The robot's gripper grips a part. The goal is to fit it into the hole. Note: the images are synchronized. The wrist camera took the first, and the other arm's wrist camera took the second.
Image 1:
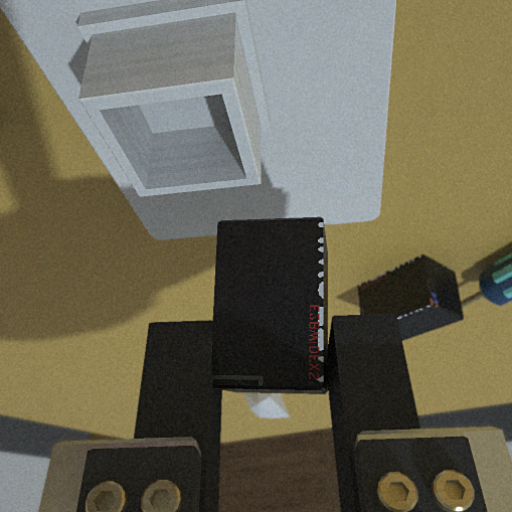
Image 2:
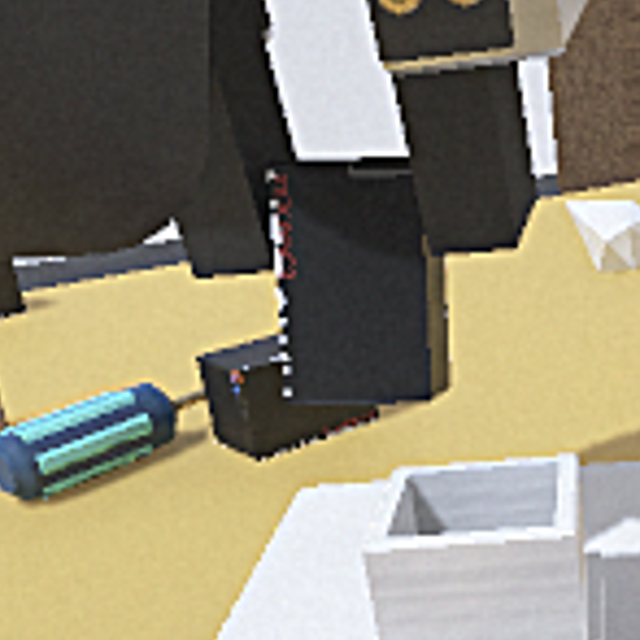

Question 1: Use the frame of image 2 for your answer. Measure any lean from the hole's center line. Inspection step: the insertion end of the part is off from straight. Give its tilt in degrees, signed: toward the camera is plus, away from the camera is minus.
12°

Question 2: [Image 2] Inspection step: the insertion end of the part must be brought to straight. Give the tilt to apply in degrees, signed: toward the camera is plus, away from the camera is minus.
-12°

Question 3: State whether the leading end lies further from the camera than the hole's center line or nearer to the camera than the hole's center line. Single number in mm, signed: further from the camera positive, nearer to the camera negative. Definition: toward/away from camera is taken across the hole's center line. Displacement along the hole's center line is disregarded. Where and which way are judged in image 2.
23

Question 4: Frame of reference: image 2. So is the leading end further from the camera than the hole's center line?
Yes

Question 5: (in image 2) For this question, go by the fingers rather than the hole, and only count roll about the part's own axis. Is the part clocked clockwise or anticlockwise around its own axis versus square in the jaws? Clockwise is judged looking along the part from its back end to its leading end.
Anticlockwise

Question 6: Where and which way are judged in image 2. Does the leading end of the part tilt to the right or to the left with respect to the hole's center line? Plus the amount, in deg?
Left, 6°

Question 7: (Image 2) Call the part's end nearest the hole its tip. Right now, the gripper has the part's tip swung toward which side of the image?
Left

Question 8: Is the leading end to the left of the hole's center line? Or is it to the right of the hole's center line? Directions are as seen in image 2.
Left

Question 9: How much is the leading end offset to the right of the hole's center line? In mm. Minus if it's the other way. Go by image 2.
-13

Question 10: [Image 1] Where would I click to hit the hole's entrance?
(179, 147)

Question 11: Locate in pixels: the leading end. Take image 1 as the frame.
(277, 235)

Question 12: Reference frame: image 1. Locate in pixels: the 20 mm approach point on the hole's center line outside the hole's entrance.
(171, 232)

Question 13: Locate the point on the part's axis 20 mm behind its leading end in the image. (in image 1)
(275, 325)

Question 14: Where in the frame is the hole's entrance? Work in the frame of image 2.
(476, 498)

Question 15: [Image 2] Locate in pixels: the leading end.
(372, 397)

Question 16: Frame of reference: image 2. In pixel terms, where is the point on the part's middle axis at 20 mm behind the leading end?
(364, 262)

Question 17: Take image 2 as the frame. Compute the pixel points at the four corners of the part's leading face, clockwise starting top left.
(291, 405), (322, 393), (446, 390), (428, 403)

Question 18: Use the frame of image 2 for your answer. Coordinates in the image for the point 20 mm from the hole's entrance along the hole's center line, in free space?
(457, 359)

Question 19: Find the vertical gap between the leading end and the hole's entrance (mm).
9 mm

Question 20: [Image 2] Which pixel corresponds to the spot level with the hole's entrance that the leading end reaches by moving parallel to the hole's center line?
(382, 455)

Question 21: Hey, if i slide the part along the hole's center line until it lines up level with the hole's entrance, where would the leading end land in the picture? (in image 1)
(276, 201)

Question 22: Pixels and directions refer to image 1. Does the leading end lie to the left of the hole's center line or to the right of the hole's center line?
Right

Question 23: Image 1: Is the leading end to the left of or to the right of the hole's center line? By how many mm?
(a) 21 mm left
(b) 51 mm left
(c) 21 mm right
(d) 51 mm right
c
